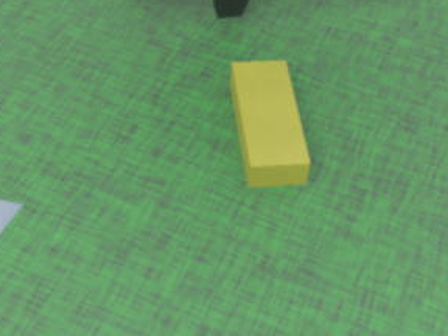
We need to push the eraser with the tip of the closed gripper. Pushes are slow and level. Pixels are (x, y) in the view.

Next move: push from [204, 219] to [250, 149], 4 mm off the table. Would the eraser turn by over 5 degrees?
Yes.
